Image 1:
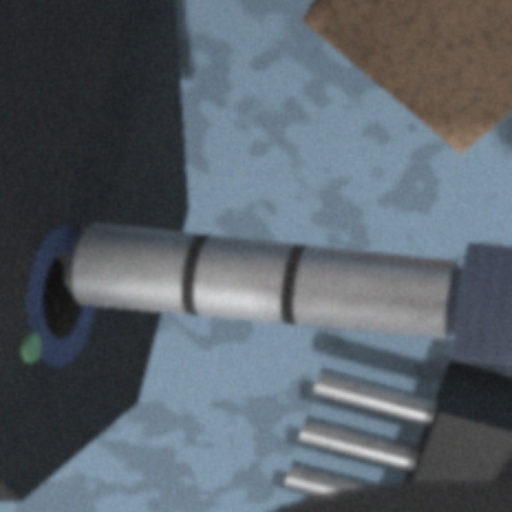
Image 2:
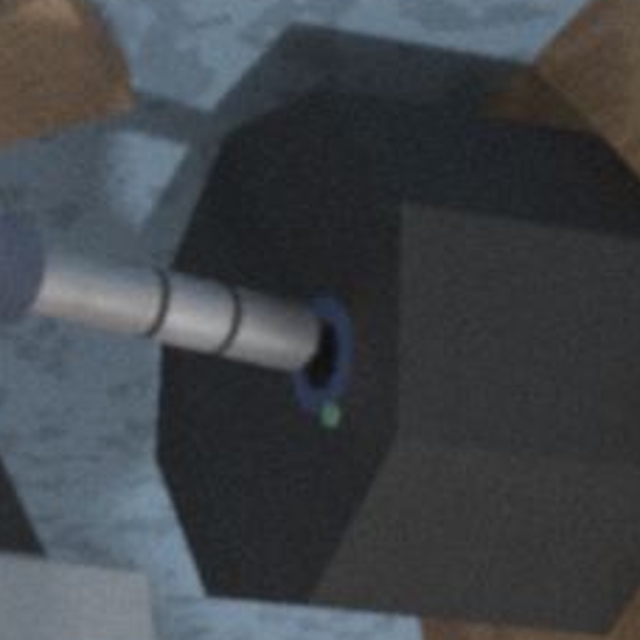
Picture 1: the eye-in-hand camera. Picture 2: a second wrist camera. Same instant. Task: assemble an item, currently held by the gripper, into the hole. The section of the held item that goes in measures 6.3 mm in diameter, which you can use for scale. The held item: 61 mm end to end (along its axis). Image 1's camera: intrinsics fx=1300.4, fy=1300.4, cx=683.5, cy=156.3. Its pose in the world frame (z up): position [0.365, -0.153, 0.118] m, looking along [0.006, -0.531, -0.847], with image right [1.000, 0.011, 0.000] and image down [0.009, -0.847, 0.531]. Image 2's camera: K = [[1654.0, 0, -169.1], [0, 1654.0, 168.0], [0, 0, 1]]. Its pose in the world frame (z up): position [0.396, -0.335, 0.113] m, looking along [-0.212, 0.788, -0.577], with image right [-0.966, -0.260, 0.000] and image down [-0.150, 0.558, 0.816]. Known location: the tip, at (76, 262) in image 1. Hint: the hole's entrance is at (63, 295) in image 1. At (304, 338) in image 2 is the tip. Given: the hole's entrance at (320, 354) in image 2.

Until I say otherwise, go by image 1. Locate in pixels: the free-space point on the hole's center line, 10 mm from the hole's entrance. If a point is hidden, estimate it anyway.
(192, 295)

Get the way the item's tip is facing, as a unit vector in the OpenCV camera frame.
[-0.99, -0.11, -0.07]

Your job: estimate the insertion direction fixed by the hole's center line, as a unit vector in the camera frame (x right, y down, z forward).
[-1.00, 0.00, 0.00]

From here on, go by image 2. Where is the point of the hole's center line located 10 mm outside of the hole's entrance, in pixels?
(220, 341)

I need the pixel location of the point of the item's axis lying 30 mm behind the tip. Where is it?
(18, 273)

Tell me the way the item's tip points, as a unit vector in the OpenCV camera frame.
[0.93, 0.22, 0.30]

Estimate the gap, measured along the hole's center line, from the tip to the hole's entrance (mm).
0 mm

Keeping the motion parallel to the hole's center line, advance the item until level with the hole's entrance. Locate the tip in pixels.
(308, 338)

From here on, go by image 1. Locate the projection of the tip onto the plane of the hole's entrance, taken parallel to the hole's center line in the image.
(71, 262)

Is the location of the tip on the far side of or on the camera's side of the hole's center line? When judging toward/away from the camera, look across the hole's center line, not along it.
Far side

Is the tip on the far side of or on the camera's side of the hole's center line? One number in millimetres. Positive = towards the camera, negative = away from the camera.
-1

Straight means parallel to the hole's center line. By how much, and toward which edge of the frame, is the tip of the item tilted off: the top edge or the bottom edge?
6° toward the top edge

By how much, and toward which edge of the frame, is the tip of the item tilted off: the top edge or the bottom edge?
6° toward the top edge

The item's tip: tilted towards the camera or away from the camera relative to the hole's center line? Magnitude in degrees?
Towards, 5°

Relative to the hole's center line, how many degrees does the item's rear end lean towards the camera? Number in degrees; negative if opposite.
-5

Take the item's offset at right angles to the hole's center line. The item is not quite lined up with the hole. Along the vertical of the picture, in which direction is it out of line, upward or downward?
Upward

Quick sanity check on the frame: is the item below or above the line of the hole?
Above

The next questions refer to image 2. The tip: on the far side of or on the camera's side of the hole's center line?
Far side
